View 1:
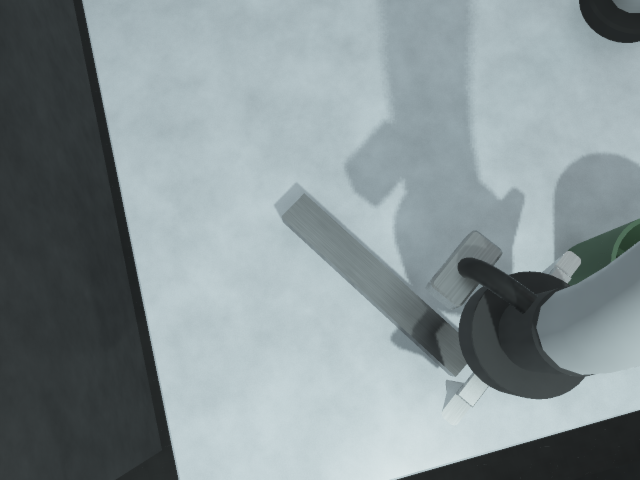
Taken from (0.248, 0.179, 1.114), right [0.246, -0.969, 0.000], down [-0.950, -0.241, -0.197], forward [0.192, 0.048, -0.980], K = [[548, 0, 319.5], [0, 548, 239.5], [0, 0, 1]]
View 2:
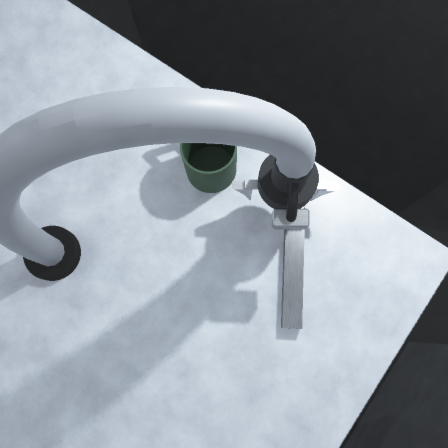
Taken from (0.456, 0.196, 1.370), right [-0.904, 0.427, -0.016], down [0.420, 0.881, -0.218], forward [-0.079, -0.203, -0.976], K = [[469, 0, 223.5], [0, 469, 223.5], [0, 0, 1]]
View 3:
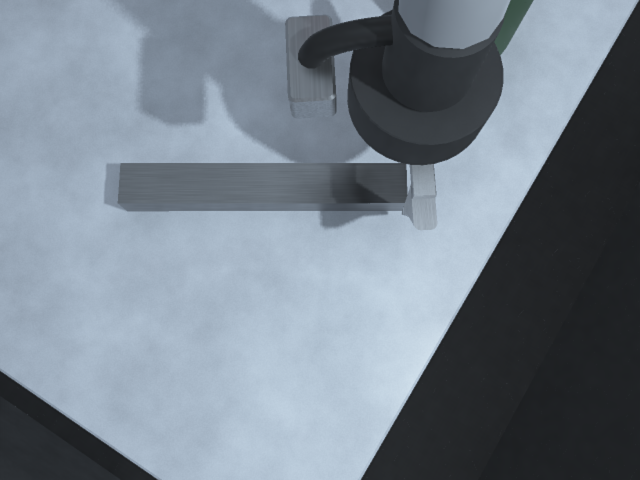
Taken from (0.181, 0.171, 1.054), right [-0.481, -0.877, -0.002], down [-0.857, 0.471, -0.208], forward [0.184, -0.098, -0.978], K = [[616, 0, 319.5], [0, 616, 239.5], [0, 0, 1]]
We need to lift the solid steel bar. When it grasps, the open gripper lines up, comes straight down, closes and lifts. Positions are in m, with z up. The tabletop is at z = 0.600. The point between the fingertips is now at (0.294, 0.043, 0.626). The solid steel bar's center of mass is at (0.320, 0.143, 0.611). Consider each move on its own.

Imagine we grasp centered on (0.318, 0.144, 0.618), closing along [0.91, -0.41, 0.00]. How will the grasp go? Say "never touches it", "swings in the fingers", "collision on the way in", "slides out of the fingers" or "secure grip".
secure grip

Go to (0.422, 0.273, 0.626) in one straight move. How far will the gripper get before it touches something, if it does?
All the way

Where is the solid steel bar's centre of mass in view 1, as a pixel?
(376, 283)

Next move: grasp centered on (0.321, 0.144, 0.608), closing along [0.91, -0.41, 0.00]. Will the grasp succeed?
Yes

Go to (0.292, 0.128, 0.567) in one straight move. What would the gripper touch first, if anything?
The table

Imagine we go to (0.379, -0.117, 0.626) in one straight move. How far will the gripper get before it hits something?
About 0.025 m

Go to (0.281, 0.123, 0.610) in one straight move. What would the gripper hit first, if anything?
Nothing
